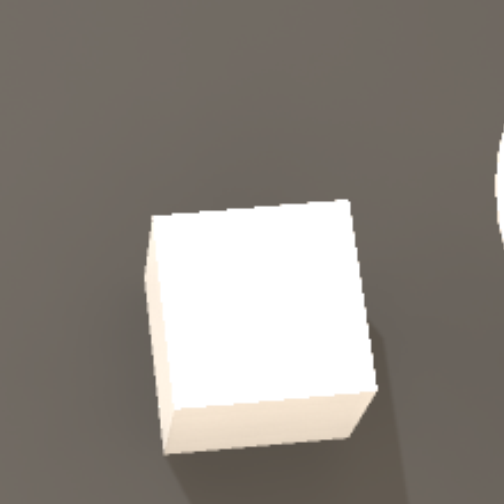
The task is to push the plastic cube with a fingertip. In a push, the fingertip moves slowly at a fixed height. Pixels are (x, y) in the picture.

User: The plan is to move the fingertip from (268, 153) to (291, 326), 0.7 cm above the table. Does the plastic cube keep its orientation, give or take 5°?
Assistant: No.
